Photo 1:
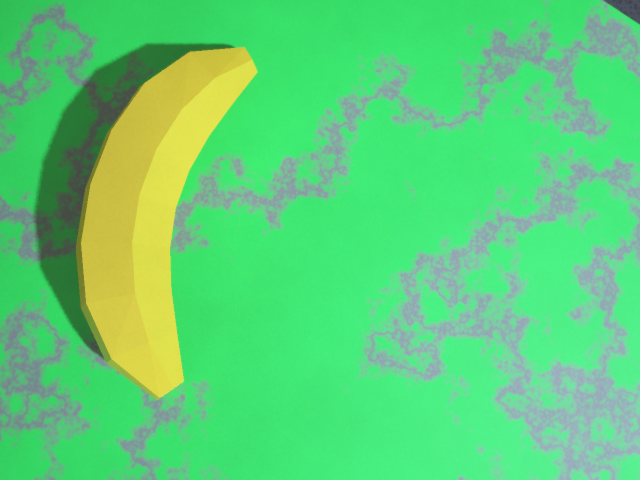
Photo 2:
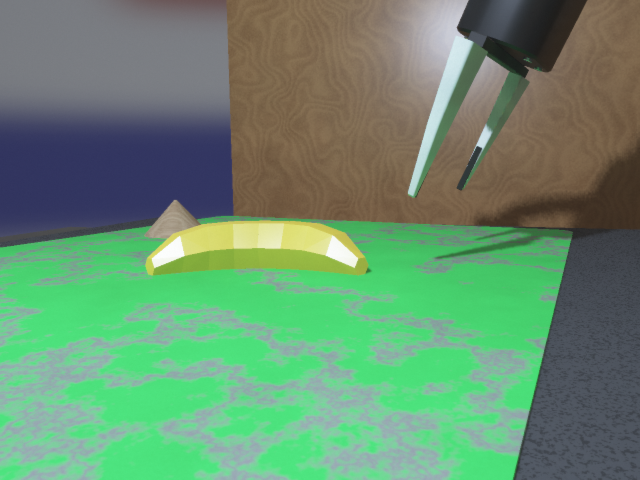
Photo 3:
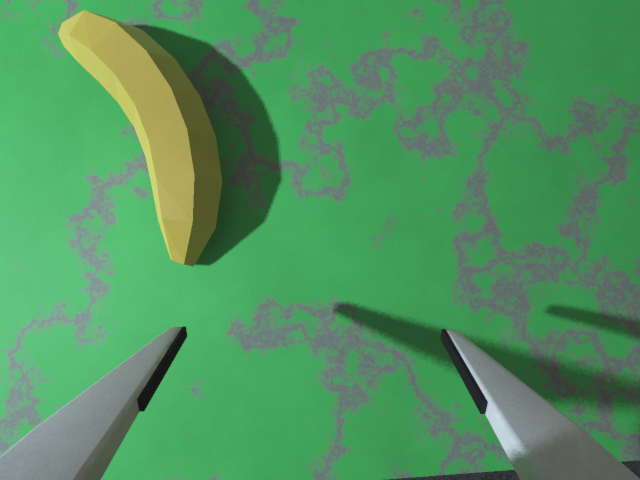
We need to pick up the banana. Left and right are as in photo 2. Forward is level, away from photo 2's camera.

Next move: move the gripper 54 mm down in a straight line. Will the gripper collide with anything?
Yes.
